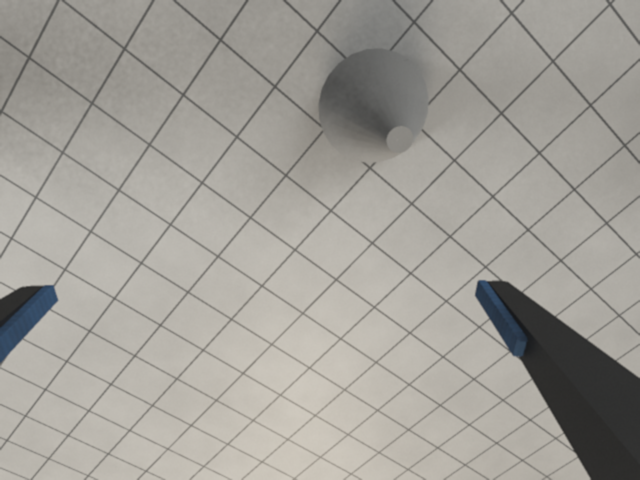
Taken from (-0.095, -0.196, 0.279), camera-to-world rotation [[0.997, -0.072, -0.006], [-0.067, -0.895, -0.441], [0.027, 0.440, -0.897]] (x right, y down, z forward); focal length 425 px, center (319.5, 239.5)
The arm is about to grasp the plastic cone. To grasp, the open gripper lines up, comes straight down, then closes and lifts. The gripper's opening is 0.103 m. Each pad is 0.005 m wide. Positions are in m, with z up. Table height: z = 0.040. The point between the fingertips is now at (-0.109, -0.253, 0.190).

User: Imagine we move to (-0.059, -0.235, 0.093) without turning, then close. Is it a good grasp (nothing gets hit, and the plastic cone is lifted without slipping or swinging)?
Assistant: Yes.

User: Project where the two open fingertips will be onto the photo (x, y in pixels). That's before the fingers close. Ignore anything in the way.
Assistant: (277, 124) and (513, 124)

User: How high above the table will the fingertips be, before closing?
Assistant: 0.053 m

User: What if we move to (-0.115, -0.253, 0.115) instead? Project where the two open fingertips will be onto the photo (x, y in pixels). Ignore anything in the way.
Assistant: (140, 190) and (394, 189)

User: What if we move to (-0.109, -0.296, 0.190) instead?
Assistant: (107, 417) and (461, 410)
